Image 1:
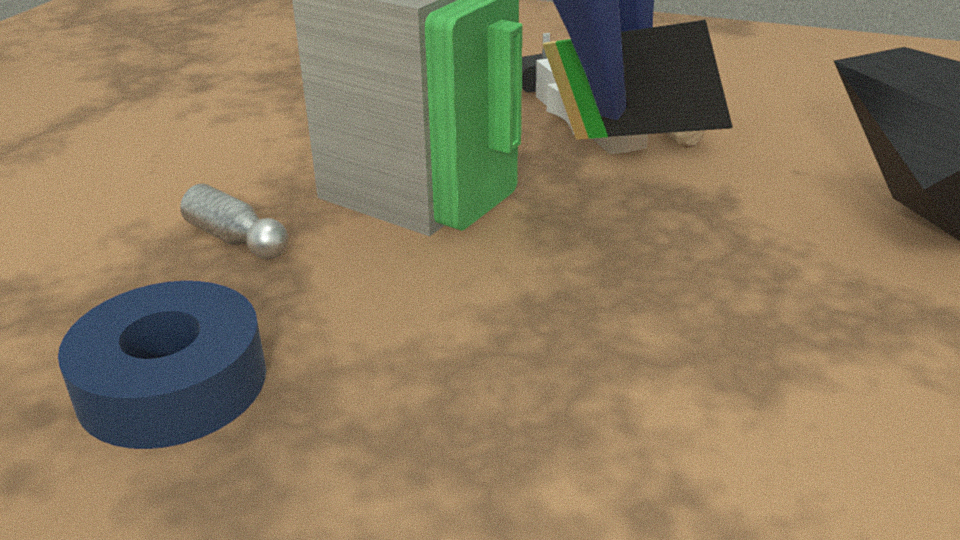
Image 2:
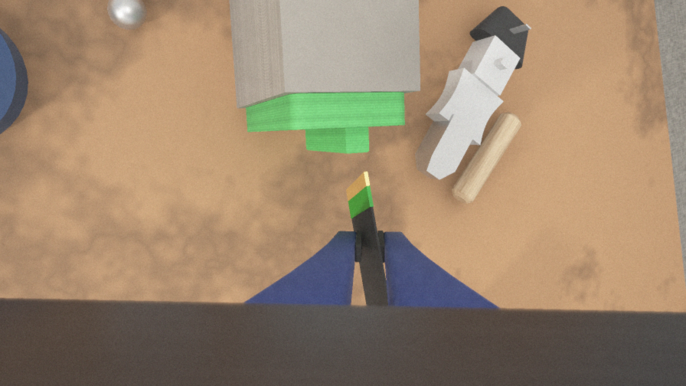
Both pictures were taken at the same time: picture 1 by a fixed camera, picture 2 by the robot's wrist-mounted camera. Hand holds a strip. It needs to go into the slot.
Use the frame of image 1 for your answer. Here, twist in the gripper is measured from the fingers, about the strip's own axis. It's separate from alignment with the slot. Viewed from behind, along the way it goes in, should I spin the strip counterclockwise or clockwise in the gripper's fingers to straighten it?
counterclockwise

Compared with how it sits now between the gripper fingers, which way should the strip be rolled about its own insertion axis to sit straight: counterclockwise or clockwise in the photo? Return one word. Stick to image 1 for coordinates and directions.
counterclockwise

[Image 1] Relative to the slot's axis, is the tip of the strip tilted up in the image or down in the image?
Down

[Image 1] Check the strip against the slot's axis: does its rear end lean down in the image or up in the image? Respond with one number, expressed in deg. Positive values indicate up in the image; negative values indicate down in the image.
16

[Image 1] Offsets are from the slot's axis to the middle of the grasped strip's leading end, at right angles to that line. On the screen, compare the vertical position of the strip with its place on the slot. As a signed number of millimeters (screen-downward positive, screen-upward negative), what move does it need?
+2 mm

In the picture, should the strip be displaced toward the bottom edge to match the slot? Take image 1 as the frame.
Yes

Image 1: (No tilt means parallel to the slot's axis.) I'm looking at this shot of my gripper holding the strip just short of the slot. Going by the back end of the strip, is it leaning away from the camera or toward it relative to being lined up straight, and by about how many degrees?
Toward the camera, 7°

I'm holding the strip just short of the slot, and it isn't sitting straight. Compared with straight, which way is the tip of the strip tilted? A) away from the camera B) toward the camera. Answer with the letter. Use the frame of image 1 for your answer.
A

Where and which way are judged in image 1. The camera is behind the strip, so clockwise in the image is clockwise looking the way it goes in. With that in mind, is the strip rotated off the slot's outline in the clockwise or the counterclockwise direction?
It's rotated off in the counterclockwise direction.

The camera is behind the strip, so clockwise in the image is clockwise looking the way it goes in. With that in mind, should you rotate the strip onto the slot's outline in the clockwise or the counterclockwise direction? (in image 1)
Rotate it in the clockwise direction.

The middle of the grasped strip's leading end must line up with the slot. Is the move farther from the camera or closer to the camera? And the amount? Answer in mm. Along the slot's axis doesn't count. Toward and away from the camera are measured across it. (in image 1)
Closer, 7 mm
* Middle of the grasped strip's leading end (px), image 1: (560, 92)
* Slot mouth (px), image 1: (516, 90)
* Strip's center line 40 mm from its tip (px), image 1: (699, 77)
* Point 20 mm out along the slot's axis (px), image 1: (581, 106)
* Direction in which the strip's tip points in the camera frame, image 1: [-0.80, -0.03, 0.60]
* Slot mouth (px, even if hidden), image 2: (334, 151)
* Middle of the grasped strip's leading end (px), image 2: (355, 181)
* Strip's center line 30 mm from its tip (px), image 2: (372, 278)
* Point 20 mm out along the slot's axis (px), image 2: (337, 216)
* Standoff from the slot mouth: 10 mm
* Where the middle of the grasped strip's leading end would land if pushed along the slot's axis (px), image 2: (354, 149)
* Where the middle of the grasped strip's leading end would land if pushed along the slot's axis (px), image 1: (529, 85)
